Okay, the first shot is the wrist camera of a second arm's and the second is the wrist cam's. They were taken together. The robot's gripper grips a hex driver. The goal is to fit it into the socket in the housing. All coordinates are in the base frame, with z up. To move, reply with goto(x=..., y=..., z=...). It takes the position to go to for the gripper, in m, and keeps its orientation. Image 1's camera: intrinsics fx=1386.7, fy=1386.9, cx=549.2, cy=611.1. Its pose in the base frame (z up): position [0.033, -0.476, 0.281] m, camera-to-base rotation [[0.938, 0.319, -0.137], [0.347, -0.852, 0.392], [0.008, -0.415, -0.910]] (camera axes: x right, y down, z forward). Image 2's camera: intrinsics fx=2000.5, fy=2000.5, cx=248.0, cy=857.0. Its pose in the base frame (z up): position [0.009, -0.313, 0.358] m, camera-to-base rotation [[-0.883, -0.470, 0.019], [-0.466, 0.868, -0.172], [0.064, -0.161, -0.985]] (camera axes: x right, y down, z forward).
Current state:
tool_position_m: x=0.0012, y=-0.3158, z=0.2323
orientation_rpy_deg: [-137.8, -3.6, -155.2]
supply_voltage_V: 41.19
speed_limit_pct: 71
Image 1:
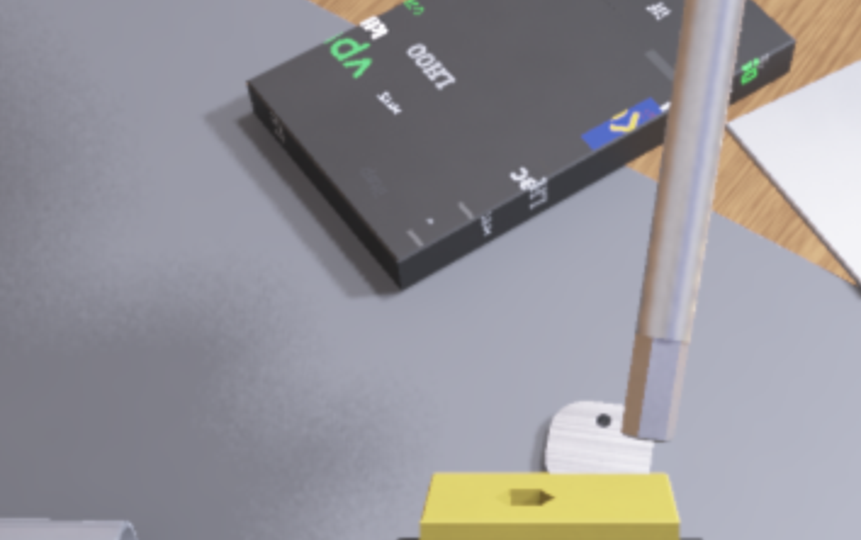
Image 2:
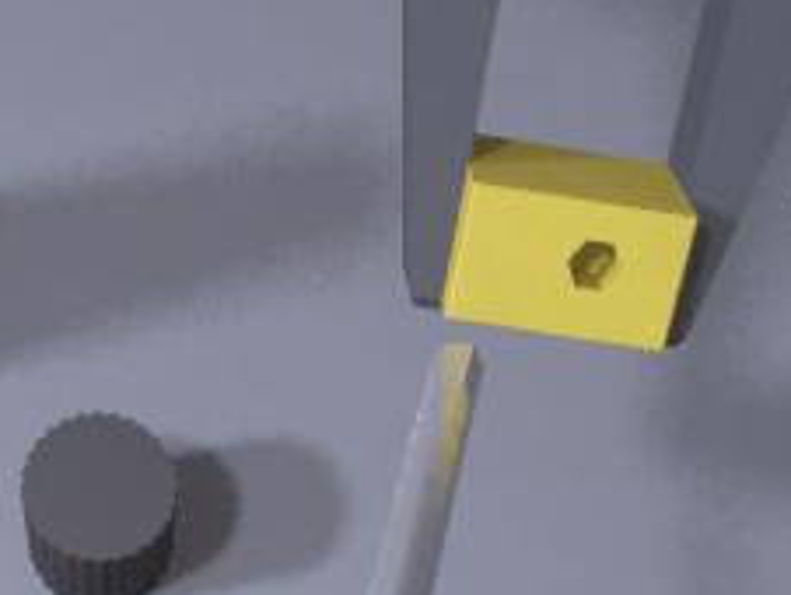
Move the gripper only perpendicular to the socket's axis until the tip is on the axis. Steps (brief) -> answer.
Now at x=0.0012, y=-0.3158, z=0.2323
Move by x=-0.0083, y=-0.0121, z=0.0076
x: 0.0012 - 0.0083 = -0.0071
y: -0.3158 - 0.0121 = -0.3279
z: 0.2323 + 0.0076 = 0.2399
=> goto(x=-0.0071, y=-0.3279, z=0.2399)
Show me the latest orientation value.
[-137.8, -3.6, -155.2]
